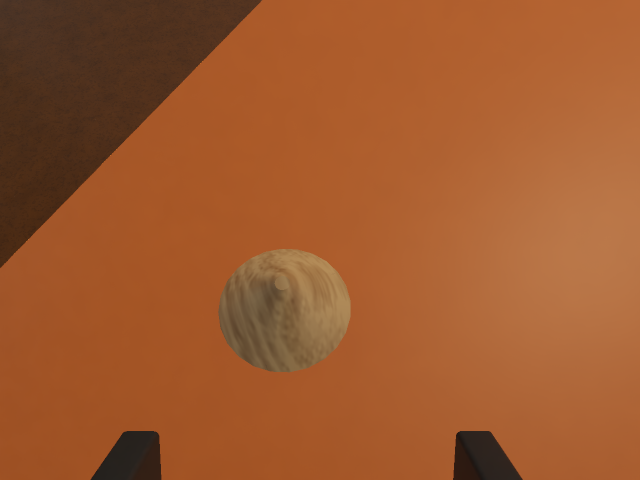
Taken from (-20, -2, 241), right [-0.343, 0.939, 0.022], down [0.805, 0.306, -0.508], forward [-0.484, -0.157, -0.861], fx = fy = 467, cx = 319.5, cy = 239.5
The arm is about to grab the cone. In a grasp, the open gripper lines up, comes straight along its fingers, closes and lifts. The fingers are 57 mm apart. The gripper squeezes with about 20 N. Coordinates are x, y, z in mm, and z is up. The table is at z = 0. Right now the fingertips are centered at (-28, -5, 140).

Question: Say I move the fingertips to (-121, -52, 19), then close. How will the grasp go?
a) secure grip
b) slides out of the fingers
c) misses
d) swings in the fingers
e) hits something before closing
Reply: b

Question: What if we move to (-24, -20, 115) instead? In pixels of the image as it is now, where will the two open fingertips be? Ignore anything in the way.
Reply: (124, 470) and (360, 470)
